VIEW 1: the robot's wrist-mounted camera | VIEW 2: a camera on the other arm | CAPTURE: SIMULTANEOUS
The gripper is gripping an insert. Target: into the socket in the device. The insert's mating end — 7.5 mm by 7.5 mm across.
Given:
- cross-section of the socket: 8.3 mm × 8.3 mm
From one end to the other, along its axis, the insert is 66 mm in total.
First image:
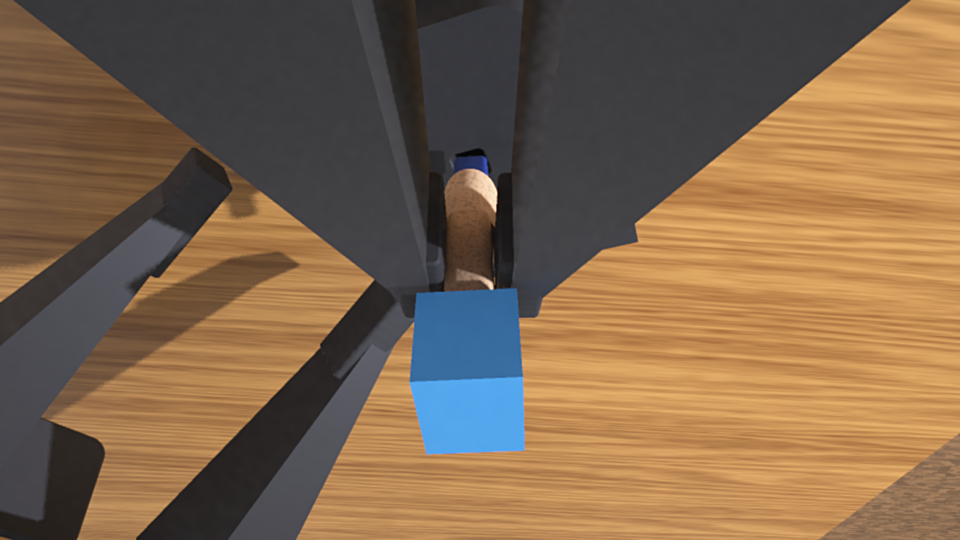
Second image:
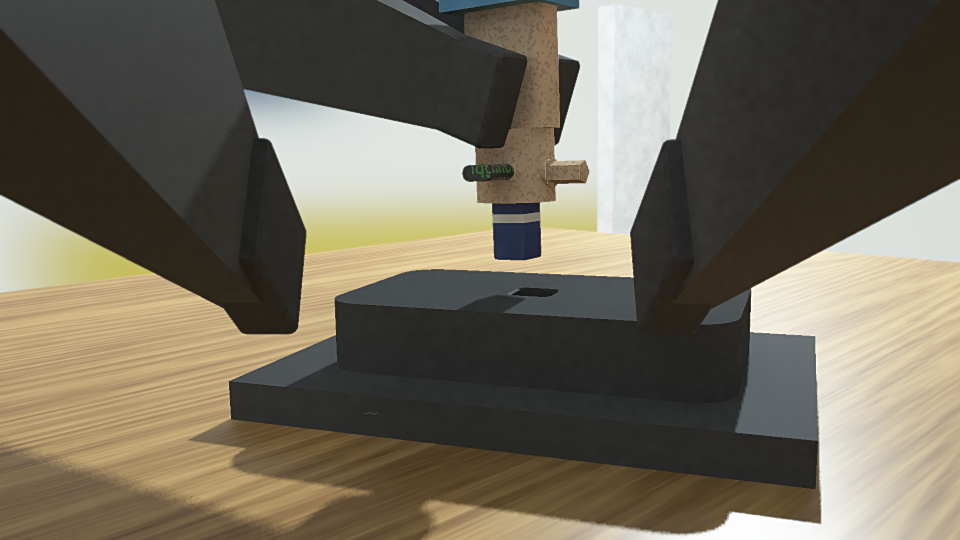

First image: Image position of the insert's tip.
[471, 169]
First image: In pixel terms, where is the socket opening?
[471, 165]
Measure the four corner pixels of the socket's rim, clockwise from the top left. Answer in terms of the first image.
[449, 156], [482, 147], [492, 174], [460, 182]
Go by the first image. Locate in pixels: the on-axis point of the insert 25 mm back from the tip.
[471, 243]
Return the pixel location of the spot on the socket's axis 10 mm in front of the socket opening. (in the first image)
[470, 192]
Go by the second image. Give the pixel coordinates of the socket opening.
[534, 292]
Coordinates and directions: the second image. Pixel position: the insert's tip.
[517, 258]
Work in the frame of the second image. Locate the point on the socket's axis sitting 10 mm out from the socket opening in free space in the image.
[533, 242]
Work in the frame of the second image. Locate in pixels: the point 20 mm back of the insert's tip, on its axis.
[514, 157]
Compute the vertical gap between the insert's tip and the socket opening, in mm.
6.5 mm
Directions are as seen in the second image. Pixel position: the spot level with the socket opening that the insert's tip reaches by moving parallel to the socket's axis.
[518, 290]
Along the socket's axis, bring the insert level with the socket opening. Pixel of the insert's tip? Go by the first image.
[471, 152]
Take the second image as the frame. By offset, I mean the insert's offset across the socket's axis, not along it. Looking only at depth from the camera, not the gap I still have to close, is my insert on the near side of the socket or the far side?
It's on the far side.
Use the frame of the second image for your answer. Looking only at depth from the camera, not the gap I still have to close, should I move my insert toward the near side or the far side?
Toward the near side.
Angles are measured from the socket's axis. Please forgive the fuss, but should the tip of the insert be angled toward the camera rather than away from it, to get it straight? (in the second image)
No
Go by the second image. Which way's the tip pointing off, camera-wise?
Toward the camera.
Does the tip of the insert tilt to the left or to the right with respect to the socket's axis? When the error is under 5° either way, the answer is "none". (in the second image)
none
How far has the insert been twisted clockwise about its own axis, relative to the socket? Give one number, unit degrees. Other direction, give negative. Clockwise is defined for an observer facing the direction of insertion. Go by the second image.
14
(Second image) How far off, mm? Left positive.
3.2 mm
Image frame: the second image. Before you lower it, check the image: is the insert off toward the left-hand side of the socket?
Yes
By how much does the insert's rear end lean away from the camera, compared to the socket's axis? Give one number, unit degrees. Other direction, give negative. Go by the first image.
-2
